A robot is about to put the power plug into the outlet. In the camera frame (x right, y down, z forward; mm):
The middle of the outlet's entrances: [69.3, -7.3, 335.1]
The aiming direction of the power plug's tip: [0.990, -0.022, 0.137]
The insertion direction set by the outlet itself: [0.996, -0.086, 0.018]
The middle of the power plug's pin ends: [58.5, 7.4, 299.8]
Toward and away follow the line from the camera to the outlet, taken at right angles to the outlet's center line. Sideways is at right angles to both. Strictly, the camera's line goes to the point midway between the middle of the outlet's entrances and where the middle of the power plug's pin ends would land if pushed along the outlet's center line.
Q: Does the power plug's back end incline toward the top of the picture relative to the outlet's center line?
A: yes
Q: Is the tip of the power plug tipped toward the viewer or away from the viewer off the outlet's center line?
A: away
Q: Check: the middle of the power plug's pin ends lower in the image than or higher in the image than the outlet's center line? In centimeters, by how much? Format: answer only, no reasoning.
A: lower, 1.43 cm
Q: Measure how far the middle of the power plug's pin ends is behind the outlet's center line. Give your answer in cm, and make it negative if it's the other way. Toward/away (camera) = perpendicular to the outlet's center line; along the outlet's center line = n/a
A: -3.48
